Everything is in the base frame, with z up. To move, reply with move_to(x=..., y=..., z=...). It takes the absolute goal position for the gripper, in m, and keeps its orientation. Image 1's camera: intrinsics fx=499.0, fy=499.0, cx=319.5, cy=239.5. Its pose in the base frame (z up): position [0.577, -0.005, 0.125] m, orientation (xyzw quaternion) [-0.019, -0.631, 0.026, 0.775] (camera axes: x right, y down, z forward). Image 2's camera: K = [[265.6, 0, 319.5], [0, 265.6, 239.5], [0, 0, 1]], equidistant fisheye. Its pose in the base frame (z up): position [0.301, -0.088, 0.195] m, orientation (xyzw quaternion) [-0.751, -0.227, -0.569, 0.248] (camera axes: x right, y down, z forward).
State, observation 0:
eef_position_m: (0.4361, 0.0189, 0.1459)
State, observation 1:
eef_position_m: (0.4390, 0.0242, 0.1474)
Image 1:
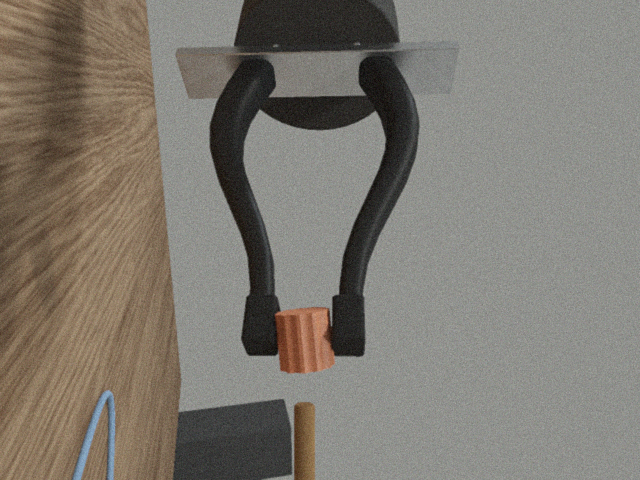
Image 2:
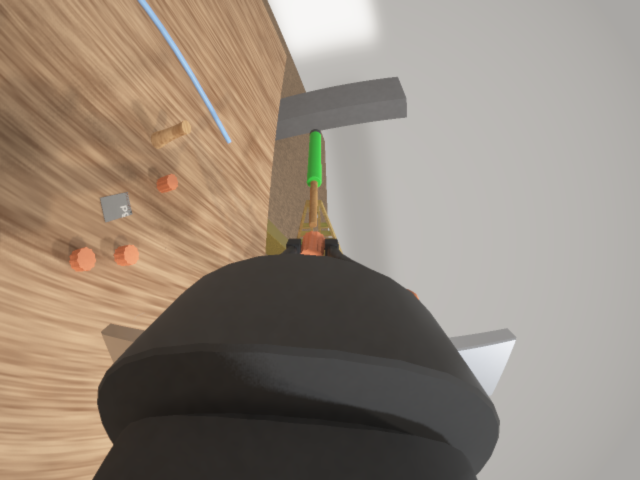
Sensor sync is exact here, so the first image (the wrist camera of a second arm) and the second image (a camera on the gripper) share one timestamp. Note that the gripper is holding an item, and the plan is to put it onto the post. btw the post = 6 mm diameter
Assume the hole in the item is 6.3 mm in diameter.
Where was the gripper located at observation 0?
(0.4361, 0.0189, 0.1459)
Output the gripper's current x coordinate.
0.4390
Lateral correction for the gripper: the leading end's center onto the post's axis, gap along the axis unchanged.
move_to(x=0.4373, y=0.0242, z=0.1467)
